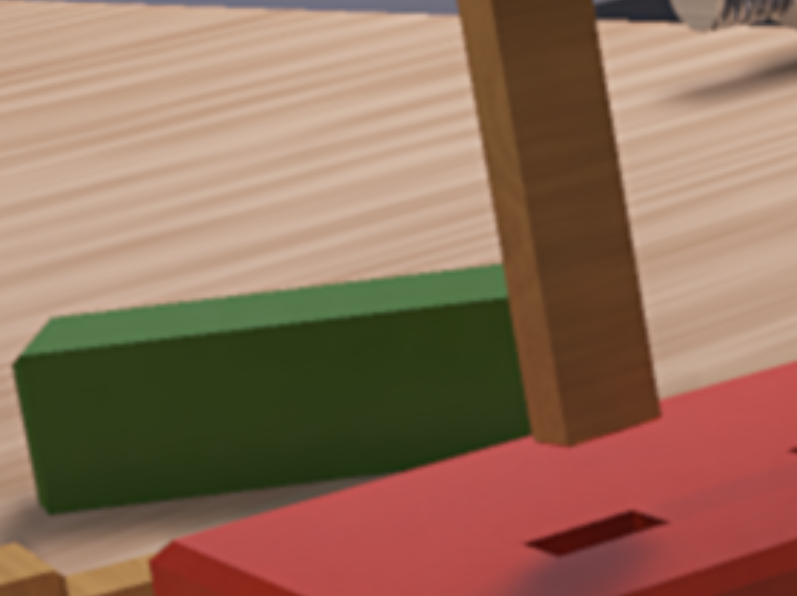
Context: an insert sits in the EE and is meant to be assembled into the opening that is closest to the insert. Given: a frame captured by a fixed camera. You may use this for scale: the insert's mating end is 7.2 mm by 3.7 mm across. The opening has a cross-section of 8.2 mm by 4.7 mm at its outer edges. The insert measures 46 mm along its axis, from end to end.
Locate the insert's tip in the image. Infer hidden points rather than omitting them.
(598, 431)

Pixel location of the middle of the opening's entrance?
(596, 533)

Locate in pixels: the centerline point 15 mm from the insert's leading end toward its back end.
(558, 194)

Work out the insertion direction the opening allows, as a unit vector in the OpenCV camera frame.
[0.10, 0.95, 0.28]

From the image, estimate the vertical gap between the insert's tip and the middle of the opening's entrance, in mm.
6.3 mm

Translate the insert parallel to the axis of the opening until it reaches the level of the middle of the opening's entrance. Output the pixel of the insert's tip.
(612, 527)

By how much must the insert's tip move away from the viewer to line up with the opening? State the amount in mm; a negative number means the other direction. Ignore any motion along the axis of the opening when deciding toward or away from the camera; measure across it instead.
-0.6

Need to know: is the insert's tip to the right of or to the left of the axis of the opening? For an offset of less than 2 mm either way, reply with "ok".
ok

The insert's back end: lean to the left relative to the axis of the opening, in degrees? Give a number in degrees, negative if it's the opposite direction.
1

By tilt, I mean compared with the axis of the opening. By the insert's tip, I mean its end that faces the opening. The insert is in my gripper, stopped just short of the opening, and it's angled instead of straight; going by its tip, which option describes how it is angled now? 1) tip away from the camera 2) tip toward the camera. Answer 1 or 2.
2

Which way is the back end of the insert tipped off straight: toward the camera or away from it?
The back end is tipped away from the camera.
